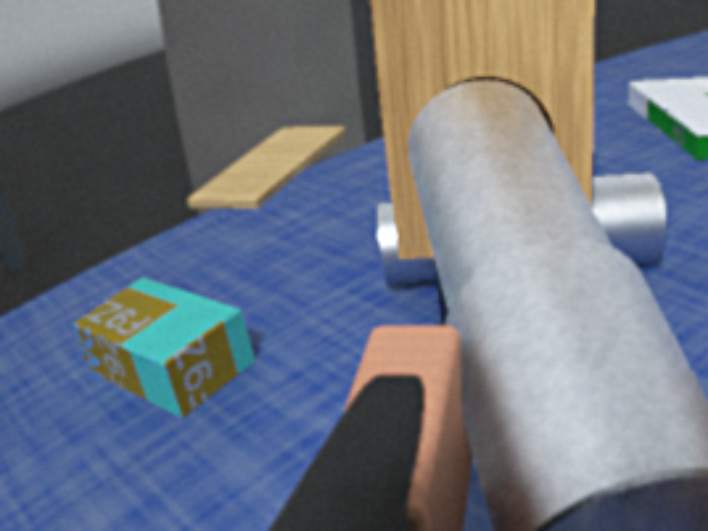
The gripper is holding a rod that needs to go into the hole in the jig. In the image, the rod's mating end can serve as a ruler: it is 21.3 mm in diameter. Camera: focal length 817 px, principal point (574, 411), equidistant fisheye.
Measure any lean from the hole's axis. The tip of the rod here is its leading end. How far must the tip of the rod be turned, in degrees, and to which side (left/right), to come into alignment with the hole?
19.2 degrees, right
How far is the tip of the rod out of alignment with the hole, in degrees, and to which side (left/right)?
19.2 degrees, left
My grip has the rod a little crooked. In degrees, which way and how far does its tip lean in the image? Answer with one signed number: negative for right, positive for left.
19.2°
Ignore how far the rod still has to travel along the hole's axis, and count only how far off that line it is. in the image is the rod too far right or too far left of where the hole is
too far left
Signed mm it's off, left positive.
1 mm
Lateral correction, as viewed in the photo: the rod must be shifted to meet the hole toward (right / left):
Right
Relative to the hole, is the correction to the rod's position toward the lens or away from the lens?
Away from the lens
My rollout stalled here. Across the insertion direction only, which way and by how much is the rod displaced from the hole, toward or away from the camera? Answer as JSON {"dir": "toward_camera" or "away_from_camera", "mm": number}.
{"dir": "toward_camera", "mm": 2}
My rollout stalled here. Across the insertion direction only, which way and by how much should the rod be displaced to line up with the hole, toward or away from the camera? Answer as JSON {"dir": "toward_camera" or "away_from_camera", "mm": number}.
{"dir": "away_from_camera", "mm": 2}
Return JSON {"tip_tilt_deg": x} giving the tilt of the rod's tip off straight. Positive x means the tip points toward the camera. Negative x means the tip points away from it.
{"tip_tilt_deg": 6.2}
